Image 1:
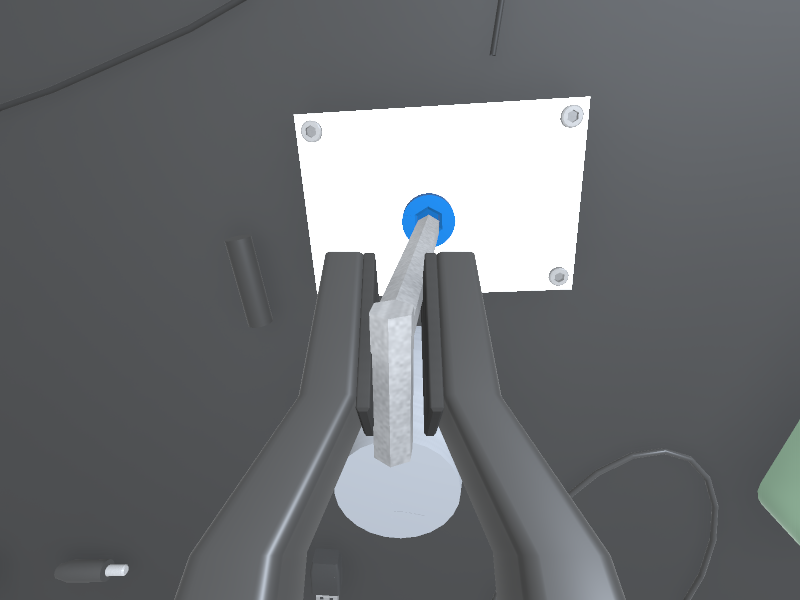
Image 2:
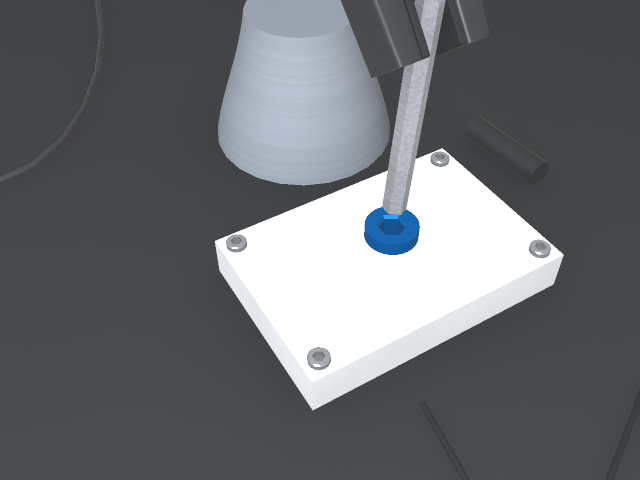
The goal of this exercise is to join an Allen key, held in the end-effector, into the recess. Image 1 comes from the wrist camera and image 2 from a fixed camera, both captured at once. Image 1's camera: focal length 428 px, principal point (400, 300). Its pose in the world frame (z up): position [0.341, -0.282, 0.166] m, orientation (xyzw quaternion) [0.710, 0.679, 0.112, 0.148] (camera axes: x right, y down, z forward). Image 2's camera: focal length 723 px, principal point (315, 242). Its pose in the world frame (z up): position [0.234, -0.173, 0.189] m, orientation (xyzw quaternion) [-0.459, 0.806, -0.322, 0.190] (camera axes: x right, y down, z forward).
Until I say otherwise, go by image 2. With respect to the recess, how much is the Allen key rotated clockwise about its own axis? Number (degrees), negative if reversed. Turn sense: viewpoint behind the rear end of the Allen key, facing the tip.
3
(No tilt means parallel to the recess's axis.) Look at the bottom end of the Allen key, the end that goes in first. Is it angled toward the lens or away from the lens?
toward
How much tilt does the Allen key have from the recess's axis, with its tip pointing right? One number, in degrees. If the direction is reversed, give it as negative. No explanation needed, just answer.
-4
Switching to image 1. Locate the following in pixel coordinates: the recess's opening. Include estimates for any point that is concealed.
(428, 222)
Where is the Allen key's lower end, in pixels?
(428, 226)
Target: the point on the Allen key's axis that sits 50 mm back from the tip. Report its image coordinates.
(410, 279)
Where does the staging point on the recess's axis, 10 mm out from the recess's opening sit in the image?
(429, 228)
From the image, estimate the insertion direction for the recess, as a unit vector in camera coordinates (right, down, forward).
[0.04, -0.36, 0.93]
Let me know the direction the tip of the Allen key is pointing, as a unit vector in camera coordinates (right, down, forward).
[0.14, -0.39, 0.91]
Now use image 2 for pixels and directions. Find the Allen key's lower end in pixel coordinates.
(393, 208)
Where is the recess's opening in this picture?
(392, 224)
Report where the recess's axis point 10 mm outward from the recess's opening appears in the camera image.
(394, 202)
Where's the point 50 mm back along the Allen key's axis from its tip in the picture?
(418, 69)
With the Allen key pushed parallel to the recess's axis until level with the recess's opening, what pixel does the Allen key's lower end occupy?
(392, 224)
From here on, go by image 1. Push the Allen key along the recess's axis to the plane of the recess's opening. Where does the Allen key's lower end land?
(428, 222)
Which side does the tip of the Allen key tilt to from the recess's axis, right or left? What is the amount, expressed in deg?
Right, 6°
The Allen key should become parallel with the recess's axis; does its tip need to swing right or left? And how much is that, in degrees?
Left, 6°
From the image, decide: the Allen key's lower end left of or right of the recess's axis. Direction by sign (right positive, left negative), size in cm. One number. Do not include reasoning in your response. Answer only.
-0.01
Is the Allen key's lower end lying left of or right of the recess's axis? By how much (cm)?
Left, 0.01 cm
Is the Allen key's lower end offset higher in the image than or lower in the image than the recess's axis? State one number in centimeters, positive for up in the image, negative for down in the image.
0.00
